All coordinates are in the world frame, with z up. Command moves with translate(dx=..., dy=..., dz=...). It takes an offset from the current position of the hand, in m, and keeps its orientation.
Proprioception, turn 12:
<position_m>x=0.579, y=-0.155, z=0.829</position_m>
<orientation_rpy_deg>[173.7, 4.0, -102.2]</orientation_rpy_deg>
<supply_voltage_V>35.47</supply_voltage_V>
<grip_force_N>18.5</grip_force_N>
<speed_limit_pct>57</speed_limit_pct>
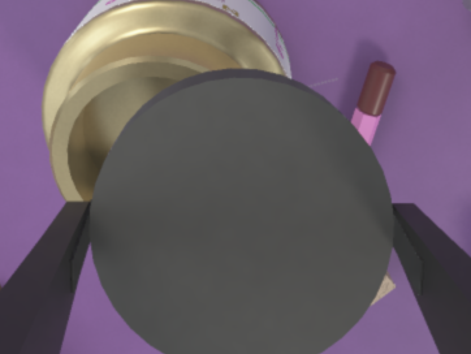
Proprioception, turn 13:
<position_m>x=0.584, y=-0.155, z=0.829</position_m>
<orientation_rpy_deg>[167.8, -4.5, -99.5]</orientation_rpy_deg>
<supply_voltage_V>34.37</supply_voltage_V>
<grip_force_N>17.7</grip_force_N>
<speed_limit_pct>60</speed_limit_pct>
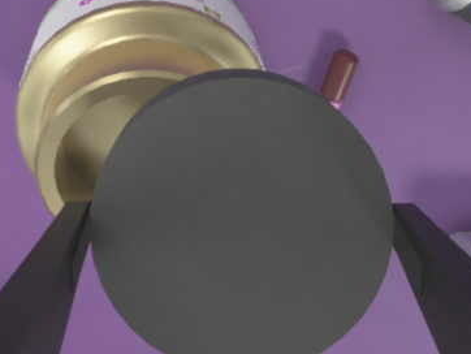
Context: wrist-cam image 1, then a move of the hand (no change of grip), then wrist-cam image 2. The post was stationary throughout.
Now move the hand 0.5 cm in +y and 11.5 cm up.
translate(dx=0.000, dy=0.005, dz=0.115)
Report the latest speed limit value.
60%
